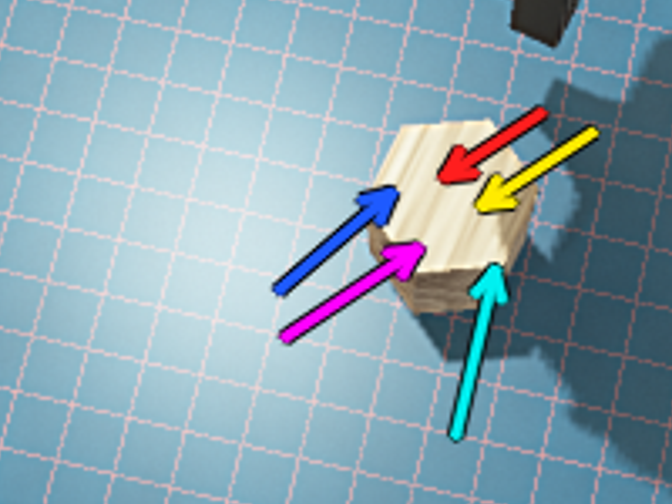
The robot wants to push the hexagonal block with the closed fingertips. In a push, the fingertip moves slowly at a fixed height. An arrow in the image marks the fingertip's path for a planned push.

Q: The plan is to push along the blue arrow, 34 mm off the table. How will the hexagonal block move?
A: It slides, and turns clockwise by about 25° (seen from above).
